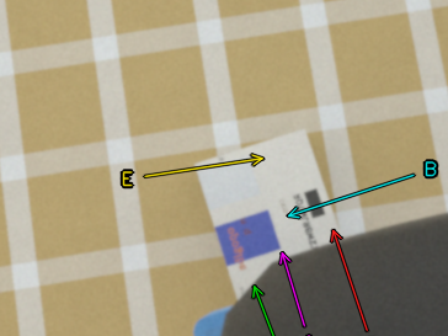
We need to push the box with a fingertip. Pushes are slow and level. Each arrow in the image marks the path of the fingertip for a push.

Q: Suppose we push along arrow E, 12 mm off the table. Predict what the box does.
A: It slides, and turns clockwise by about 40° (seen from above).

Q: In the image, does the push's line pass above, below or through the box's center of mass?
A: Above it

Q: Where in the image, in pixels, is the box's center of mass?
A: (273, 221)

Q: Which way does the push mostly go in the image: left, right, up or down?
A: right

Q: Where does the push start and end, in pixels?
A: From (144, 176) to (262, 158)
